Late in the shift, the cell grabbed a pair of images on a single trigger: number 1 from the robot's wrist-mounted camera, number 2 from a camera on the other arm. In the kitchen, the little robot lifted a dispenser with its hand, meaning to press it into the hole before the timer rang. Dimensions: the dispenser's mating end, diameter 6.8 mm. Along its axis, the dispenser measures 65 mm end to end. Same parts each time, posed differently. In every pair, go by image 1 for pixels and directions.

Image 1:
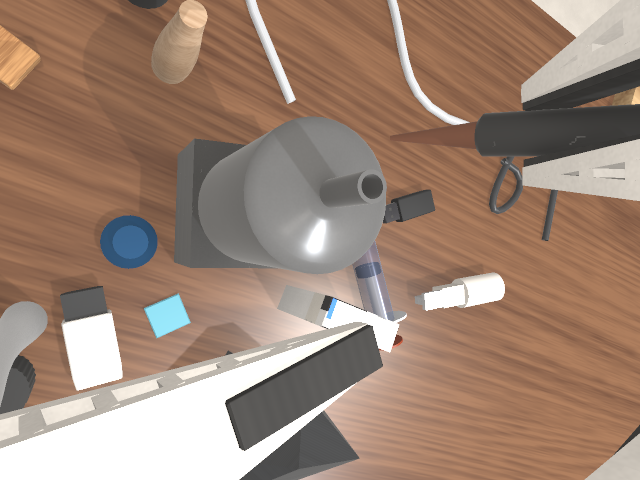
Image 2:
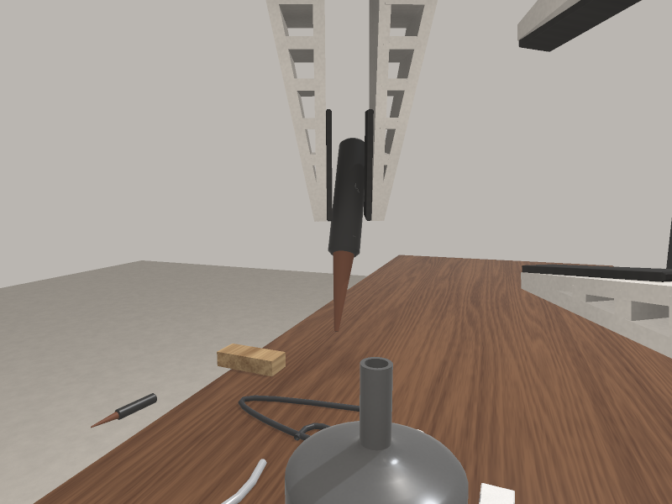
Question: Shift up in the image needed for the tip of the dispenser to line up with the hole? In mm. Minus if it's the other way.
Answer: -11.9
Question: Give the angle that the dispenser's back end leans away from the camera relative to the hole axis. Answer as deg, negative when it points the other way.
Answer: 25
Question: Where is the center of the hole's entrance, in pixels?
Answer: (372, 186)

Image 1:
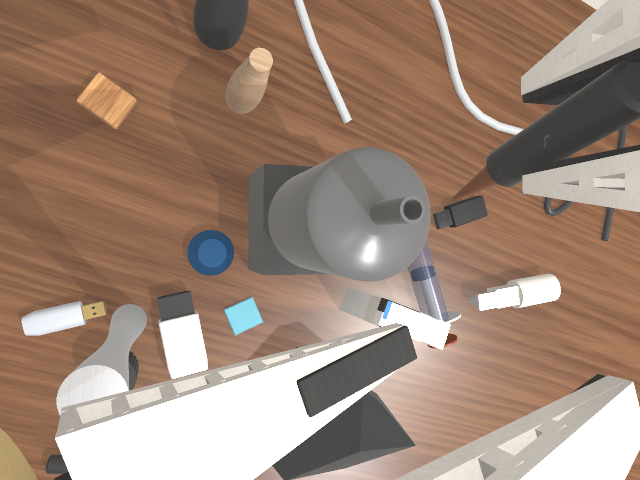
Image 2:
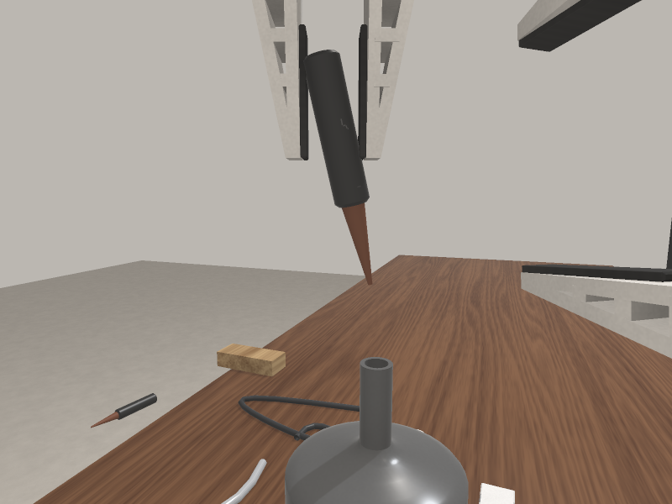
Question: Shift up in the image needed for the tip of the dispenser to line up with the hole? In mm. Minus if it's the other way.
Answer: -2.0
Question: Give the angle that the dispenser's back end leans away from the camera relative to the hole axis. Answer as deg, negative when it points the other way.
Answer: -3
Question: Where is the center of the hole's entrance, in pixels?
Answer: (412, 209)

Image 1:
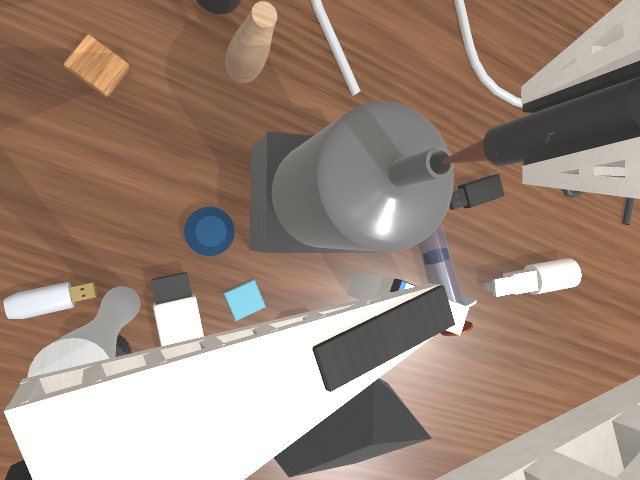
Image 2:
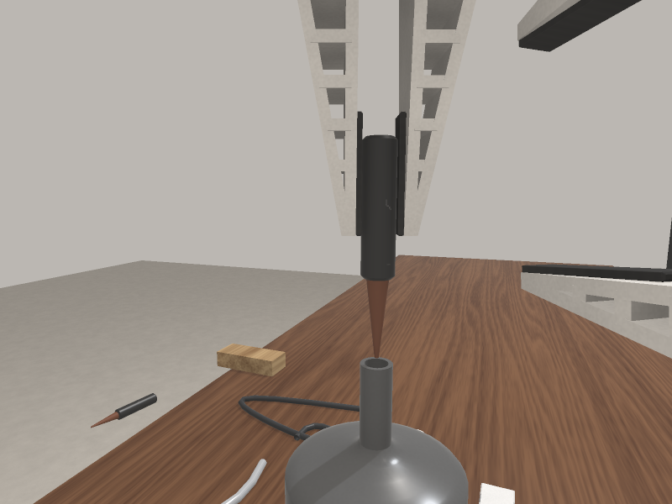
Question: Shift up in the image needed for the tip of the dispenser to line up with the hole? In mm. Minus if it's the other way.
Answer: 0.0
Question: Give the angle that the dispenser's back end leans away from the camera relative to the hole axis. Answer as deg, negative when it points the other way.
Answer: 0
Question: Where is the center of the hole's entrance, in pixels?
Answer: (440, 162)

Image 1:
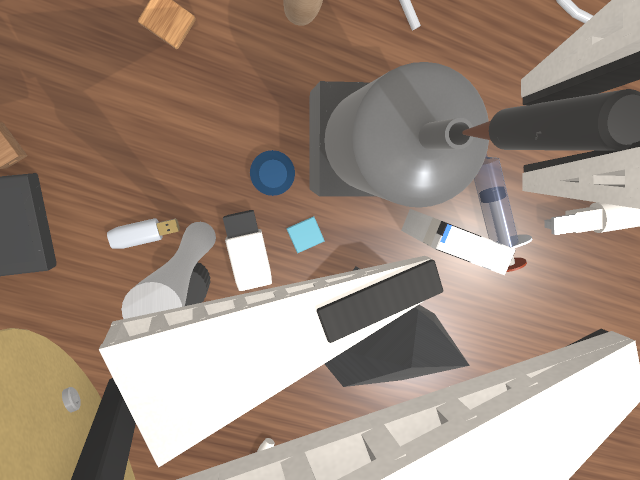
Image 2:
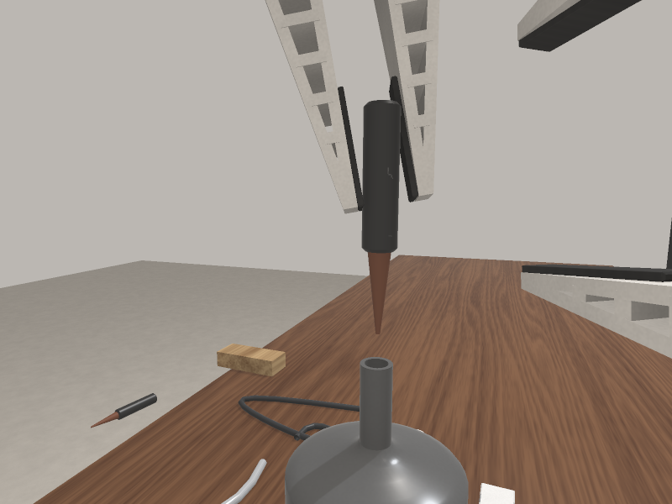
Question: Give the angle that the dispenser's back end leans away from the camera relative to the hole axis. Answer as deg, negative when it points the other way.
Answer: 0
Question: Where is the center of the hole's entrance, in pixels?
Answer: (459, 133)

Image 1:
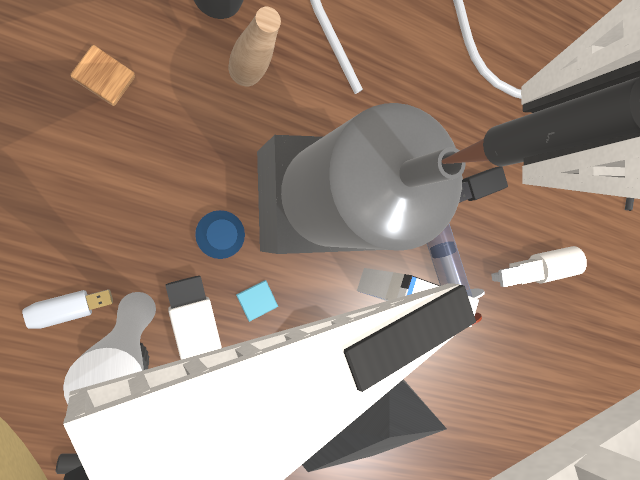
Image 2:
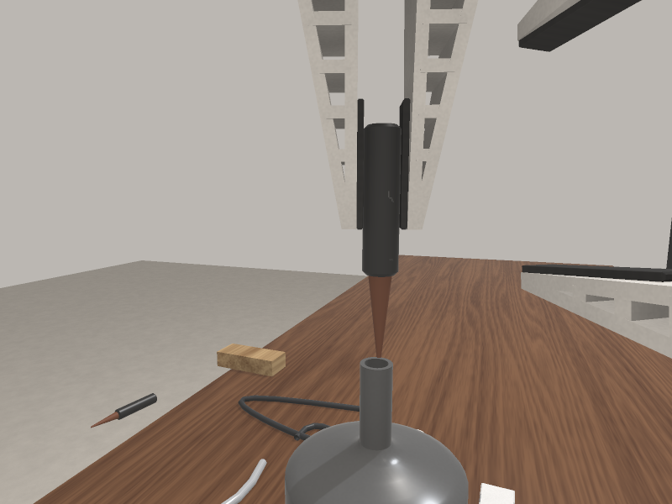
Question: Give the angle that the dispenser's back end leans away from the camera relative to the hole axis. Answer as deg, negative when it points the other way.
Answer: 0
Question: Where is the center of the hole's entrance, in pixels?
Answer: (451, 163)
